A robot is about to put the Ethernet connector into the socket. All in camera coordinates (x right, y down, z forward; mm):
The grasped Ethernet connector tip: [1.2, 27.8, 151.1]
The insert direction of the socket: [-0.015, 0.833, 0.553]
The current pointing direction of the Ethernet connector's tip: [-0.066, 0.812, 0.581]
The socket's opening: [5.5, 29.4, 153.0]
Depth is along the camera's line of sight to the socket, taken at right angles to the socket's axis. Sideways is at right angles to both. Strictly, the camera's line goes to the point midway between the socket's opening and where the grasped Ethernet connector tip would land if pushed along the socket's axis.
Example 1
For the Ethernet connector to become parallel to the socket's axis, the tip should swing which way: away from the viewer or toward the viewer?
toward
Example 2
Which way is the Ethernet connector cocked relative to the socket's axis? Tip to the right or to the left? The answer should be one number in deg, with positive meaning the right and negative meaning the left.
-3
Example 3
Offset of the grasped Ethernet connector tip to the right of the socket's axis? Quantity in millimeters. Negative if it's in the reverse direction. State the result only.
-4
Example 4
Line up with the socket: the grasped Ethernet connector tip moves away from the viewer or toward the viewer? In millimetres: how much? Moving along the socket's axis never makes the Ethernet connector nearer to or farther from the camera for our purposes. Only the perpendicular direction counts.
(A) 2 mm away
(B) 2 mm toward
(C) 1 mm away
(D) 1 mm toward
C
